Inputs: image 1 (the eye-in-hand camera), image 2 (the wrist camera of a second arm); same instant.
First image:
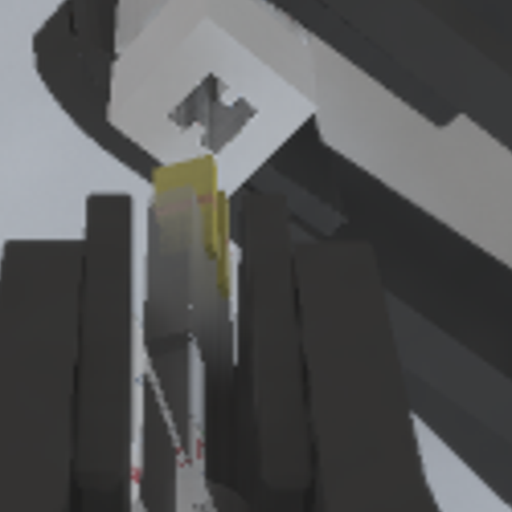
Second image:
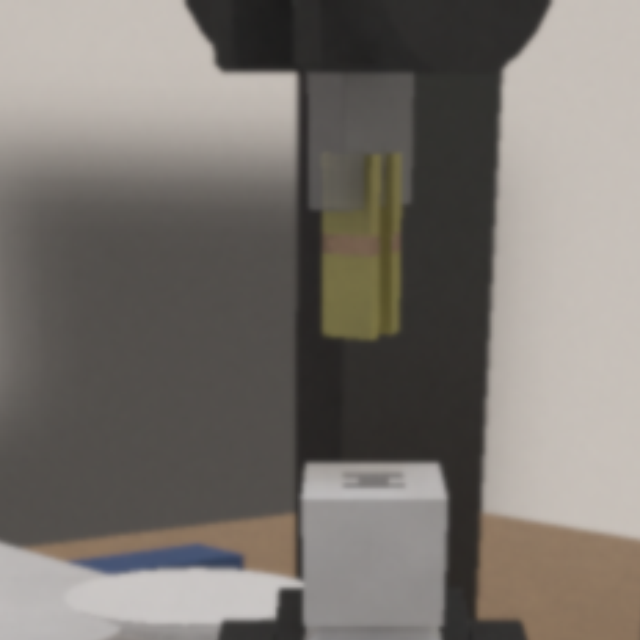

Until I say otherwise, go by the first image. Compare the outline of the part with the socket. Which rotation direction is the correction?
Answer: Counterclockwise

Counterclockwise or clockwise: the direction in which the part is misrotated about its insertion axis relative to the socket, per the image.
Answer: clockwise

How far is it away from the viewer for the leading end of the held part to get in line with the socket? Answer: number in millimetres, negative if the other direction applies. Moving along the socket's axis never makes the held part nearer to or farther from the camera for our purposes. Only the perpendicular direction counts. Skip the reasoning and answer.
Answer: 0.0

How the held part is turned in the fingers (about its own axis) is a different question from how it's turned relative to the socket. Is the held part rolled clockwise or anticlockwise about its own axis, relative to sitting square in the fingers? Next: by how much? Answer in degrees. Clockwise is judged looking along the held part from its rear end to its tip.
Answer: Anticlockwise, 18°

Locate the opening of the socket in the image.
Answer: (212, 114)

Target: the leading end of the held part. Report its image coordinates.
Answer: (191, 185)

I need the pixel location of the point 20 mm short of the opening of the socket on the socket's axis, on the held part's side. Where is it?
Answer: (214, 278)

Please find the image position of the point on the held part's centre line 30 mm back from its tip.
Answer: (189, 492)

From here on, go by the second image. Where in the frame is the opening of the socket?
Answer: (373, 480)

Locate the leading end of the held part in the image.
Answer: (361, 333)

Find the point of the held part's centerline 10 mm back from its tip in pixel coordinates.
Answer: (362, 164)

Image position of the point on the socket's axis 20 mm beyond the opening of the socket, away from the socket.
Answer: (376, 153)

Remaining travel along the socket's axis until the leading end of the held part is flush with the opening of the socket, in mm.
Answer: 9.4 mm

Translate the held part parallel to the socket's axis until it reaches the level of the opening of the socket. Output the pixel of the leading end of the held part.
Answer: (360, 476)

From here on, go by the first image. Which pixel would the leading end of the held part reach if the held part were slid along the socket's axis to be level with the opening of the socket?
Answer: (192, 114)

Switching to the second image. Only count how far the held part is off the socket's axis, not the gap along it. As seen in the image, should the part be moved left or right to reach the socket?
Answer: Right

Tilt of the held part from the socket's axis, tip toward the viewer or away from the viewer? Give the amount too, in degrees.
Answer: 0°
